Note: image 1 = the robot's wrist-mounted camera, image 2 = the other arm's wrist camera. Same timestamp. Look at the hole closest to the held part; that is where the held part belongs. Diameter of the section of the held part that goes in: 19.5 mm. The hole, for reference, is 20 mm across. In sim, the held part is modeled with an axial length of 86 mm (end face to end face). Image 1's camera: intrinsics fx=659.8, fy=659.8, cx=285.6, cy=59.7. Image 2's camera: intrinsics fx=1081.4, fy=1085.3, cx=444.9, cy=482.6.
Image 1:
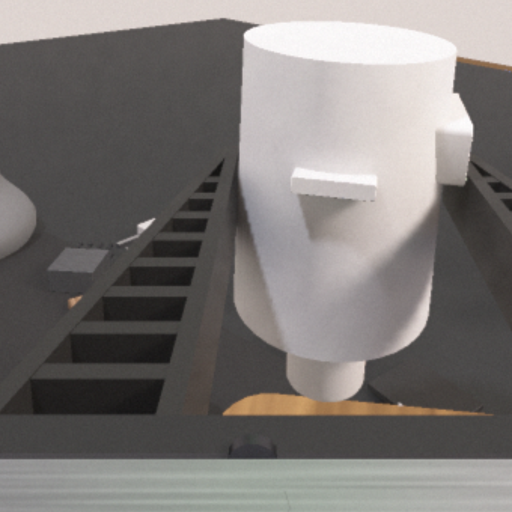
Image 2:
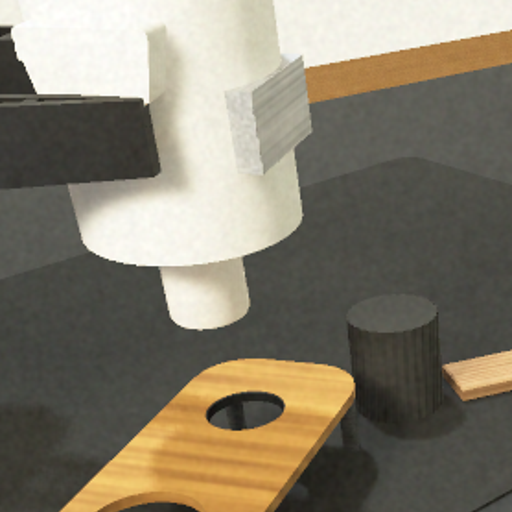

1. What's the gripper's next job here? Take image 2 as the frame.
Tilt the held part's top 3° away from the viewer, pivoting on its tip. Shift the held part 4.3 mm to the right and 0.9 mm away from the viewer. Then guide it straight in.
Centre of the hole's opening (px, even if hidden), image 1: [313, 462]
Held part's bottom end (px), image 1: [324, 376]
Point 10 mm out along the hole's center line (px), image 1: [313, 430]
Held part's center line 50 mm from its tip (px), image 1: [338, 189]
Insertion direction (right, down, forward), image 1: [0.00, 0.98, 0.21]
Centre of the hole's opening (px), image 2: [245, 410]
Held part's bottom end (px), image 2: [210, 311]
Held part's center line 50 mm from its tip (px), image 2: [169, 104]
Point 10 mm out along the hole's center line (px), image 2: [239, 375]
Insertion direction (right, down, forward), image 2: [0.05, 0.83, 0.55]
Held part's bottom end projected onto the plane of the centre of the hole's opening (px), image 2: [229, 414]
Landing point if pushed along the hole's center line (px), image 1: [323, 473]
